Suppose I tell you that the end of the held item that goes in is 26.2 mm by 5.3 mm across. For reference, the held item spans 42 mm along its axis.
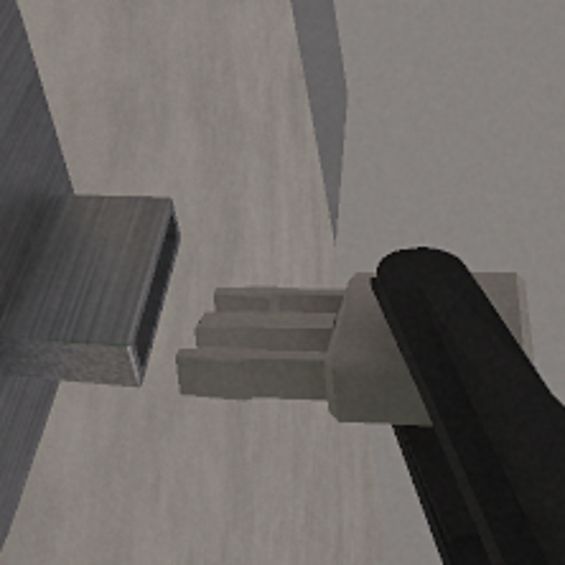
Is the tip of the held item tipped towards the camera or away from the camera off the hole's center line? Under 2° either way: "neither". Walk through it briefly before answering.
If it were straight, the held item would be seen about 76° from end-on
It's seen about 75° from end-on
Its rear end leans 76 - 75 = 1° towards the camera, so its tip points away from the camera
So: neither

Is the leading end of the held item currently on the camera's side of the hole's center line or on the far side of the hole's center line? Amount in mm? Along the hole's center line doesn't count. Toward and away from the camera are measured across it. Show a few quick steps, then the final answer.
Tip at [200, 337], hole at [157, 286]
Gap along the axis ≈ 11.0 mm
Pushed straight in, it lands at [122, 332]
Its miss has a component of 33.3 px towards the camera
Scale that way ≈ 1.99 px/mm
Offset = 33.3 / 1.99 = 16.7 mm
So: Camera's side, 16.7 mm

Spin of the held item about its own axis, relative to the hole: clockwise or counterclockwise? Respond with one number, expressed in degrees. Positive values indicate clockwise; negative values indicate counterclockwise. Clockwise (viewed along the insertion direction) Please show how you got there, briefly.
Across its tip, its midline runs from [197, 318] to [202, 356]
Matched to the hole, that would run from [195, 324] to [204, 350]
So it's rolled about 27° clockwise
So: 27

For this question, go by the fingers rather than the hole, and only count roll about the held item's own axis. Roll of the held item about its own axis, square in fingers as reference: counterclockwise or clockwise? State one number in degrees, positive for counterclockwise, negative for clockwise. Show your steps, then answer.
Across its tip, its midline runs from [197, 318] to [202, 356]
Square in the fingers, that would run from [196, 321] to [203, 354]
So it's rolled about 14° clockwise
So: -14
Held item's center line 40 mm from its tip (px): [518, 344]
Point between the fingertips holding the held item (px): [414, 320]
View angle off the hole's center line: 74°
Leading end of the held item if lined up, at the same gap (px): [228, 290]
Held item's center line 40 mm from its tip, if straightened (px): [519, 360]
